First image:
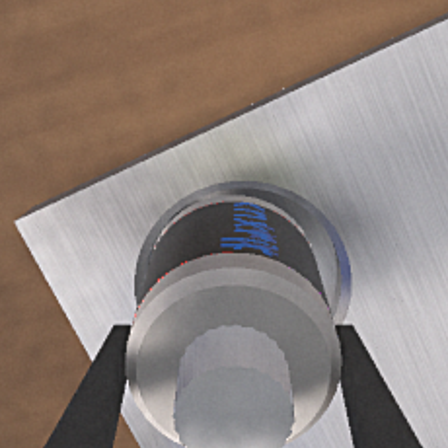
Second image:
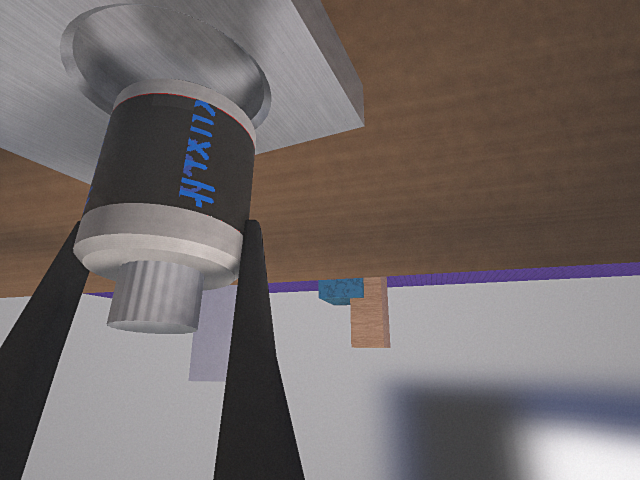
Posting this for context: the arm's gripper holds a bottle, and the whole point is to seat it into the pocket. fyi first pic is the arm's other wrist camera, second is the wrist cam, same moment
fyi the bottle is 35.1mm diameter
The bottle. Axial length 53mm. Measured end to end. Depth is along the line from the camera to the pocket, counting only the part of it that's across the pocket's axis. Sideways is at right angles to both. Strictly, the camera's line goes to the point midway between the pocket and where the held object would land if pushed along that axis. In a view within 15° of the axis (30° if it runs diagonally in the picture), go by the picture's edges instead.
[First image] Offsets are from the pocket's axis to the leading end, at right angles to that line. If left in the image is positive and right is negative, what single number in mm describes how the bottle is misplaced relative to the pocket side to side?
+2.2 mm

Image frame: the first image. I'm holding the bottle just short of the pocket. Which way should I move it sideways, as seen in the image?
Right.

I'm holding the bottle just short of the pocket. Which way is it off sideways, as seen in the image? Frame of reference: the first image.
Left.

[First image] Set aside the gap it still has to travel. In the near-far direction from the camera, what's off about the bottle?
It's too near the camera.

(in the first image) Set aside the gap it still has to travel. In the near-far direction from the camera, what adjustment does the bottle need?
Move it farther from the camera.

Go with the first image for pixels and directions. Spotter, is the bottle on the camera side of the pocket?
Yes

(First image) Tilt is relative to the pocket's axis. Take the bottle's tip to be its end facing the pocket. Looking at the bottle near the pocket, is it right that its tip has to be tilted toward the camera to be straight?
No

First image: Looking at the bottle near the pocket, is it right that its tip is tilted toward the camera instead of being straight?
Yes

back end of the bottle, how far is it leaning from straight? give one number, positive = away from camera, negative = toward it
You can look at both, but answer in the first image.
+5°
